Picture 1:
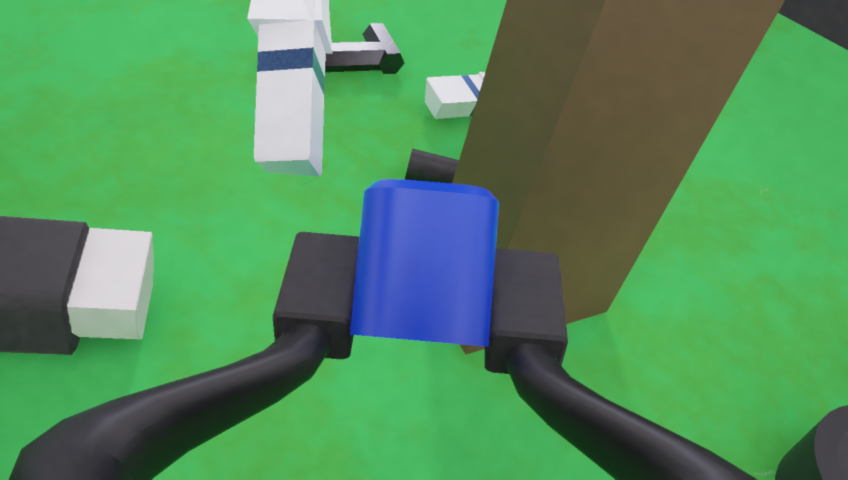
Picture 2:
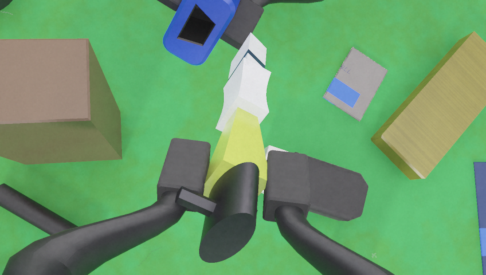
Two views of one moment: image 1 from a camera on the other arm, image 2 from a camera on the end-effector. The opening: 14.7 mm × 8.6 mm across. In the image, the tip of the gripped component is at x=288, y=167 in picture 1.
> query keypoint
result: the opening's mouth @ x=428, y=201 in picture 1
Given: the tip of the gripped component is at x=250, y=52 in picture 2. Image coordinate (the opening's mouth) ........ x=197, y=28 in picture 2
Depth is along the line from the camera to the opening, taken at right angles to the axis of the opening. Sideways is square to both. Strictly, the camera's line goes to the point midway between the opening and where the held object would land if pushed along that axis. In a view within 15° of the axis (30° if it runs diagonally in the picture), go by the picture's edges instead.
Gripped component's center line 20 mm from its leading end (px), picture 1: x=292, y=29
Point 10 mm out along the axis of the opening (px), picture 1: x=434, y=135
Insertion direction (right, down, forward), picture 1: [-0.09, 0.99, -0.13]
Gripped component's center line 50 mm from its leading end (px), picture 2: x=238, y=142
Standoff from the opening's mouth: 2.3 mm
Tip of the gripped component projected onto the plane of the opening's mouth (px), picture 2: x=251, y=48
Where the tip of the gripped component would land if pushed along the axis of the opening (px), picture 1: x=286, y=184

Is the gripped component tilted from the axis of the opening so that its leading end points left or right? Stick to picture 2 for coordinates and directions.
Left

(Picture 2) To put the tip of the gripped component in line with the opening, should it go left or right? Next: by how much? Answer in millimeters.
Left, 20.4 mm

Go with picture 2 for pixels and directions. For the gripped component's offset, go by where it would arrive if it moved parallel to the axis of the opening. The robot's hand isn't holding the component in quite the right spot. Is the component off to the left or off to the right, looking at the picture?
It's off to the right.

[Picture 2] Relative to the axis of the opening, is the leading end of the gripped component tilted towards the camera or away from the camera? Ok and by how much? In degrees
Away, 1.6°

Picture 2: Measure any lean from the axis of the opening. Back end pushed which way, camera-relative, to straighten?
Away from the camera.

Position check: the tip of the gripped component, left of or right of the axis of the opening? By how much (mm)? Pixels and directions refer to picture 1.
Left, 20.3 mm
